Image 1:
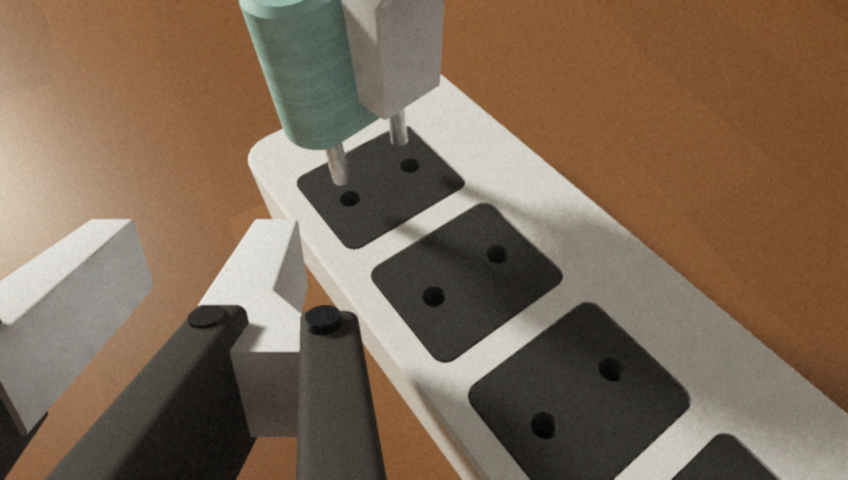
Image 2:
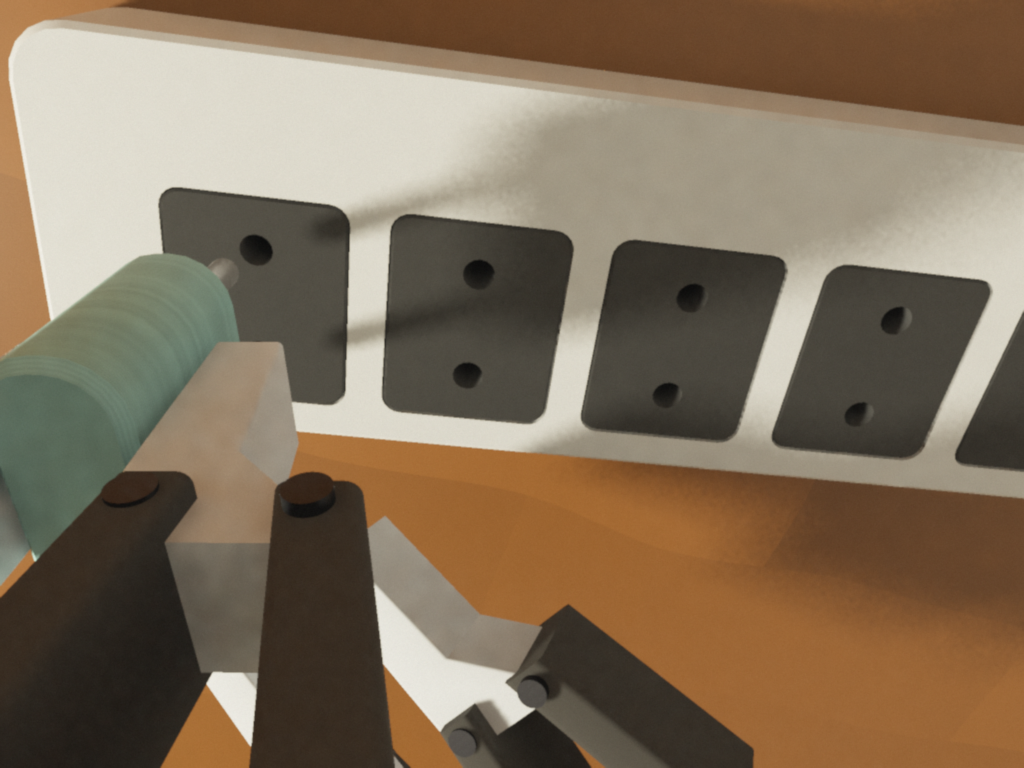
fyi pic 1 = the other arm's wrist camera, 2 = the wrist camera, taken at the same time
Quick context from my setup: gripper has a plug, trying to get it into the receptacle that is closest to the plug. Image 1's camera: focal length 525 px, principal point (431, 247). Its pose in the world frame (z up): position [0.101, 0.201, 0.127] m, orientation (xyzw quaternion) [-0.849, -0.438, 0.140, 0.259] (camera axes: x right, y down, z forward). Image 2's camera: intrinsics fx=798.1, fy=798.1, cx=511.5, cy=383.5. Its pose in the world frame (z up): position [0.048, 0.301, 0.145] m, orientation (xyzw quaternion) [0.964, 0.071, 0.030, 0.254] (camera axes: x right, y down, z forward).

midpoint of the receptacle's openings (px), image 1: (380, 181)
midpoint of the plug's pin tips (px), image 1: (371, 160)
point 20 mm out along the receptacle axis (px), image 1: (372, 124)
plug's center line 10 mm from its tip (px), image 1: (366, 129)
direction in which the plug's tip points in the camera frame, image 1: [0.05, 0.60, 0.80]
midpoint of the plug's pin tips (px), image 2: (236, 326)
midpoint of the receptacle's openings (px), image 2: (257, 304)
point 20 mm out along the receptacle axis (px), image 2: (222, 360)
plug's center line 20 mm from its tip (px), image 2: (186, 388)
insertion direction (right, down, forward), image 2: [-0.02, -0.49, 0.87]
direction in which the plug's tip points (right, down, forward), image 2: [0.04, -0.48, 0.87]
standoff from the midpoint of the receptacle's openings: 7 mm
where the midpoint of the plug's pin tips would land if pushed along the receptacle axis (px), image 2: (248, 308)
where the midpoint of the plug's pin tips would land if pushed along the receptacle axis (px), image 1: (374, 179)
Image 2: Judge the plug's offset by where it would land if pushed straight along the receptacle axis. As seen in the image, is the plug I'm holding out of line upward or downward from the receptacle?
downward
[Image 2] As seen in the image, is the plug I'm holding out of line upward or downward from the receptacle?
downward
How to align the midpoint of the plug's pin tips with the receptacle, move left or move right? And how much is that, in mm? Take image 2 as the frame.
2 mm right
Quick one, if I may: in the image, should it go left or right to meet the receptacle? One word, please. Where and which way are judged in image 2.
right
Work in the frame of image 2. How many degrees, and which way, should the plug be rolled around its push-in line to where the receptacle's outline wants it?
7° clockwise.
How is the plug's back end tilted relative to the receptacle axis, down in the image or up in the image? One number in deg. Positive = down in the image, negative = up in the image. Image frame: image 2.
-1
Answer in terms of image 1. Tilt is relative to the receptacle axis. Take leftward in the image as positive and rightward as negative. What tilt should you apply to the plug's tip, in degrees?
2°
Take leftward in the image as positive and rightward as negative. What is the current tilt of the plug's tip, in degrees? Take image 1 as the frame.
-2°
